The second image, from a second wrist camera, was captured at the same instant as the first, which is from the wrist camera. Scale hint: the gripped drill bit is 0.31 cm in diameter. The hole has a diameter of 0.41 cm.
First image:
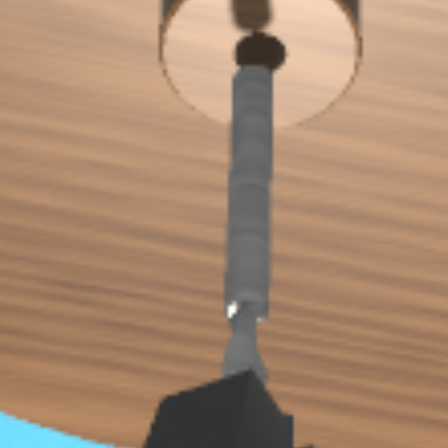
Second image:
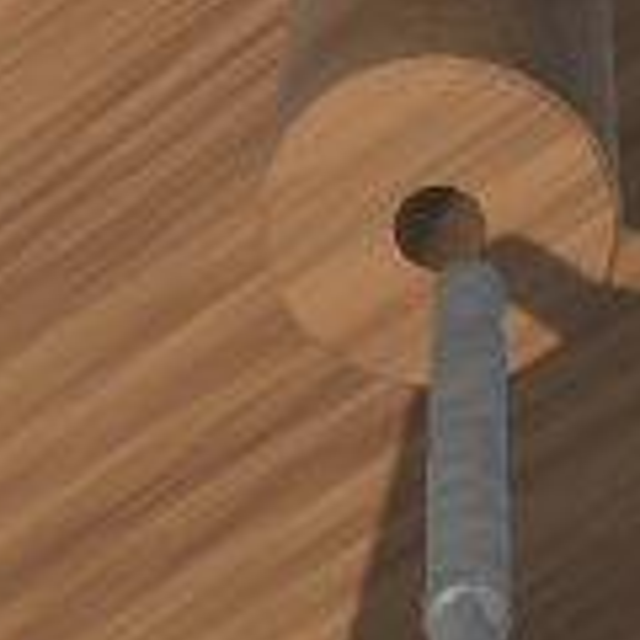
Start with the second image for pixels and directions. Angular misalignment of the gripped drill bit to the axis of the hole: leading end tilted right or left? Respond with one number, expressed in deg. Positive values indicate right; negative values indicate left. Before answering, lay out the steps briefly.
Leading end at [468, 288]
20 mm back along its center line: [467, 542]
If it were straight, that would be at [461, 540]
The difference has a component of 5.8 px right
At about 26.55 px/mm, that's 5.8 / 26.55 = 0.2 mm
Its tail end leans asin(0.2 / 20) = 1° that way, so its leading end points left
=> -1

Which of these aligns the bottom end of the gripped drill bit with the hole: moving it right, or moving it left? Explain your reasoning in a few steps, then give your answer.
Leading end at [468, 288], hole at [440, 228]
Gap along the axis ≈ 4.6 mm
Pushed straight in, it lands at [469, 238]
Its miss has a component of 29.4 px right
Scale that way ≈ 22.97 px/mm
Offset = 29.4 / 22.97 = 1.3 mm
=> Left

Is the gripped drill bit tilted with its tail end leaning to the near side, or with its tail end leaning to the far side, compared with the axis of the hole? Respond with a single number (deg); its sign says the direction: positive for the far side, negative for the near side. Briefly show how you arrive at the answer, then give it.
If it were straight, the gripped drill bit would be seen about 28° from end-on
It's seen about 28° from end-on
Its tail end leans 28 - 28 = 0°
=> 0

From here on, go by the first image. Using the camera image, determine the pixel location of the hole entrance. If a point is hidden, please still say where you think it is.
[259, 54]

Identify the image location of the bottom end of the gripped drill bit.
[253, 78]

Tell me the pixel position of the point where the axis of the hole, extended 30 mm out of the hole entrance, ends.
[254, 325]

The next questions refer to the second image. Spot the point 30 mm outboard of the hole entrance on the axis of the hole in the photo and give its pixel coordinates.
[425, 608]

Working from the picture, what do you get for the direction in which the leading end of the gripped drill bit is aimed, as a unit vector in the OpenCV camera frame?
[-0.01, -0.26, 0.97]

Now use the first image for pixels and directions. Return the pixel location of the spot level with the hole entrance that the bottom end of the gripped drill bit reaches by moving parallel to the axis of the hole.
[254, 40]
